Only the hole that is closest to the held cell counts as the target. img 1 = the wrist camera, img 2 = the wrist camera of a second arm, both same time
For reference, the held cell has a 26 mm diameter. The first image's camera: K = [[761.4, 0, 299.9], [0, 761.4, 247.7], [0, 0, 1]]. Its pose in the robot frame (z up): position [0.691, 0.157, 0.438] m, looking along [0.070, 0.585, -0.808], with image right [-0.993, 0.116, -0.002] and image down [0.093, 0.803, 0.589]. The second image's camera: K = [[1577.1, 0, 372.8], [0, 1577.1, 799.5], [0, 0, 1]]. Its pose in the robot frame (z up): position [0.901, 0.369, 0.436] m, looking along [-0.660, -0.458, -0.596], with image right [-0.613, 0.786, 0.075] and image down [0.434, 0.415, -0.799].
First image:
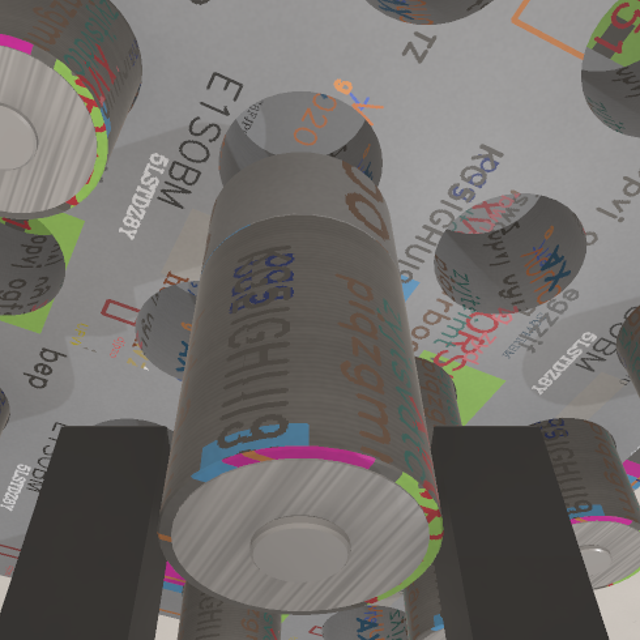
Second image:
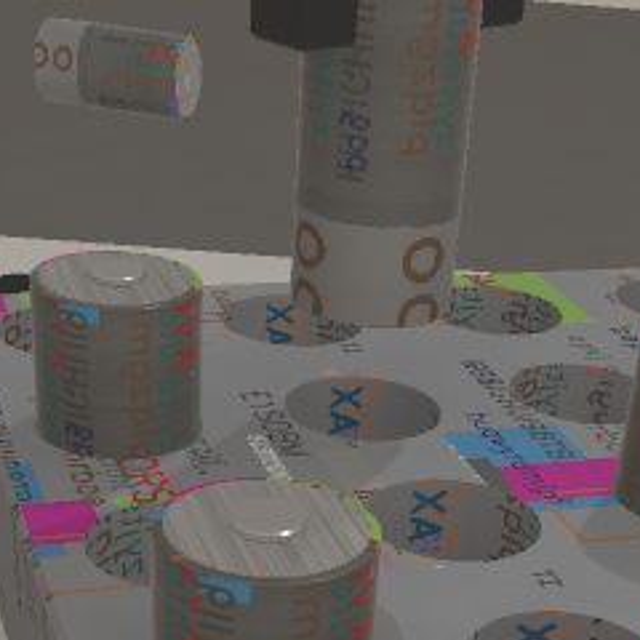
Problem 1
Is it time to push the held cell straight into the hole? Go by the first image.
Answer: Yes. It's lined up and straight, so push it straight in.
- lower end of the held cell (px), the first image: (300, 230)
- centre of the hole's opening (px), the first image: (300, 167)
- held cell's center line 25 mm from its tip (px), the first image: (300, 351)
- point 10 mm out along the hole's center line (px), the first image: (300, 200)
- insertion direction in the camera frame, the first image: [0.00, -0.59, 0.81]
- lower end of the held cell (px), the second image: (370, 300)
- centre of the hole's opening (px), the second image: (363, 407)
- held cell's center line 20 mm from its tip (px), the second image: (380, 172)
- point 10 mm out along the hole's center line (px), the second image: (367, 350)
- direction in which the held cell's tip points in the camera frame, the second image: [-0.08, 0.80, 0.59]
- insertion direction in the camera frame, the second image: [-0.08, 0.80, 0.60]
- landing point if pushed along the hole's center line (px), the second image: (362, 407)
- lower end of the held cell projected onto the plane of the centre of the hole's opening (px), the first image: (300, 166)
